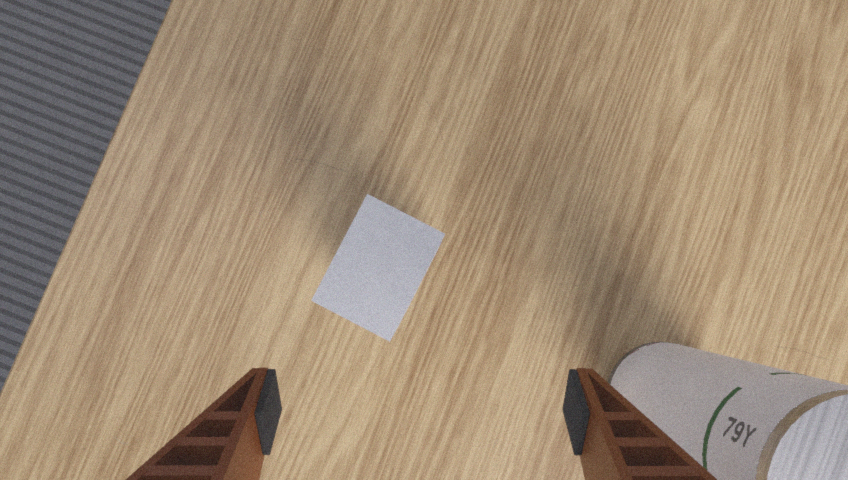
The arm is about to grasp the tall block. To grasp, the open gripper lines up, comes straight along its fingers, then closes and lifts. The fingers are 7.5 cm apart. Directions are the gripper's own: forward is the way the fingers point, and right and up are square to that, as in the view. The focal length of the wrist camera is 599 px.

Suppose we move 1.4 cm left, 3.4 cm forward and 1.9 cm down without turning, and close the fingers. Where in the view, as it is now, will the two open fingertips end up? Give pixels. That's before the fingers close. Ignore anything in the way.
[265, 355] and [494, 355]

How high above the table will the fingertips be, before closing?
9.2 cm

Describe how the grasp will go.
A finger catches its edge, and pushes it aside.

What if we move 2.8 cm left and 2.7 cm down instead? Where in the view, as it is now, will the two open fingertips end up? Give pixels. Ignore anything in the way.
[194, 458] and [456, 458]

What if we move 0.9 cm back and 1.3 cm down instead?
[278, 450] and [566, 450]

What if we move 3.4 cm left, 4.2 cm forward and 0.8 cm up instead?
[197, 273] and [434, 273]

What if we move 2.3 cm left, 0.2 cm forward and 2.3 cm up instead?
[178, 313] and [483, 314]

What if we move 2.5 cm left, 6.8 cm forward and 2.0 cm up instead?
[241, 201] and [460, 202]

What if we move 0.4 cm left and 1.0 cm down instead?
[270, 413] and [547, 414]

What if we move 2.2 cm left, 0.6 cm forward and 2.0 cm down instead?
[215, 423] and [475, 423]
